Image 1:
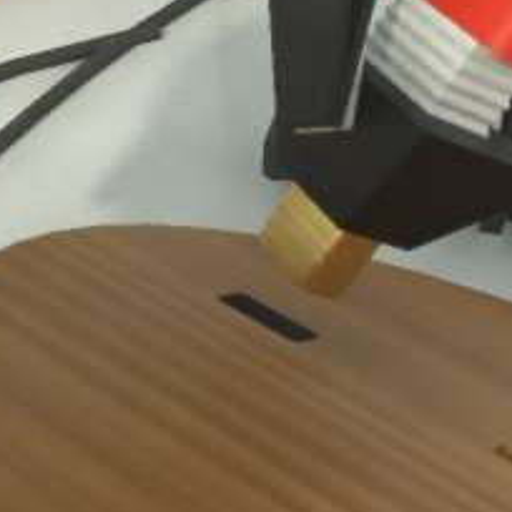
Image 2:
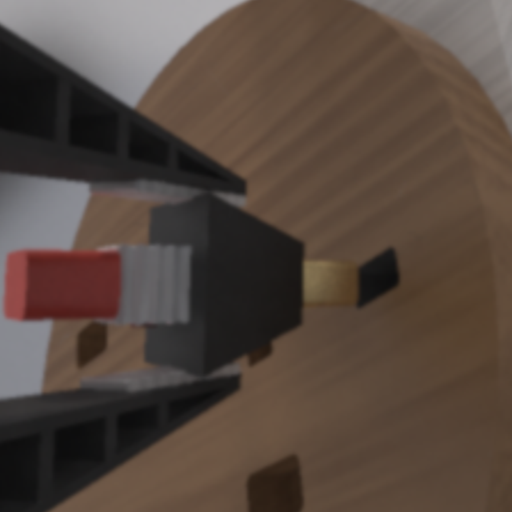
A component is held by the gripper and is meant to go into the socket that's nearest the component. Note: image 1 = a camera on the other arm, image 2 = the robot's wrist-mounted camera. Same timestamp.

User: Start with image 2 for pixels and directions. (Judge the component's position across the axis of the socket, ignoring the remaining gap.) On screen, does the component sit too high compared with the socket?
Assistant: No
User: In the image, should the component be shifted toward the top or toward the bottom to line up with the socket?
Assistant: Toward the top
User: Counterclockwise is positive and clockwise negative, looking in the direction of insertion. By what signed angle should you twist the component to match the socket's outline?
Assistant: +23°
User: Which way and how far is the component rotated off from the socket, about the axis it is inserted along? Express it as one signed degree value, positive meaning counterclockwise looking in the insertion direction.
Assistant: -23°
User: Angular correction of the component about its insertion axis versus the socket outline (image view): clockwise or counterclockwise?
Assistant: counterclockwise
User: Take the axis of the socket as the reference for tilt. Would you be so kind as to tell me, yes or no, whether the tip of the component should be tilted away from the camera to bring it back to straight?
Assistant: Yes
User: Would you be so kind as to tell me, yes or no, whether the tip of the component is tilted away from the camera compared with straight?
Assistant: No
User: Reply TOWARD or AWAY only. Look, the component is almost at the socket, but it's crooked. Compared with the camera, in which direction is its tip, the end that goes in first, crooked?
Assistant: TOWARD
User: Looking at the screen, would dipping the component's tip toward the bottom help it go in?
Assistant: Yes
